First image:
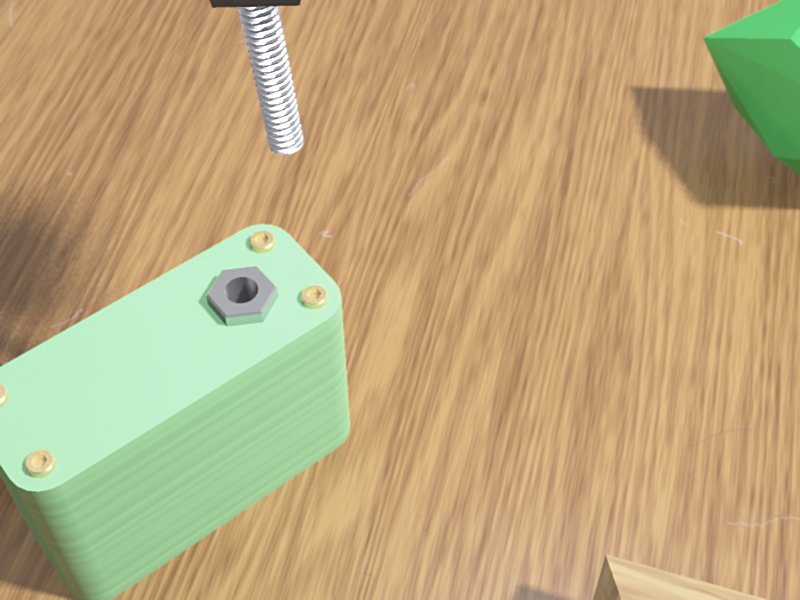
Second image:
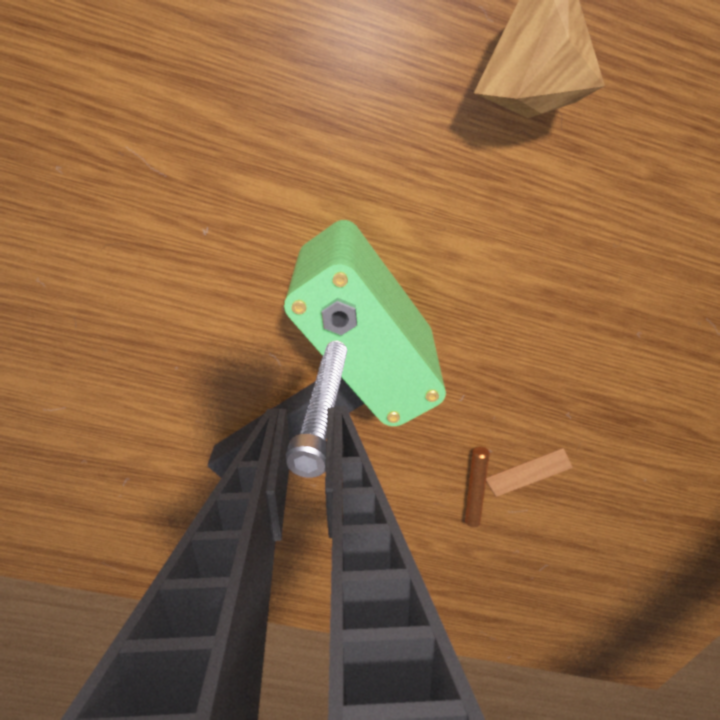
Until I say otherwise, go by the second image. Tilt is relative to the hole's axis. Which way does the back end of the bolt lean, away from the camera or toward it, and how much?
Away from the camera, 5 degrees.
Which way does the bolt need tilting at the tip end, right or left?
Left
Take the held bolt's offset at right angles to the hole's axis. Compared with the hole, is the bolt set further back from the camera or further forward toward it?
Further forward
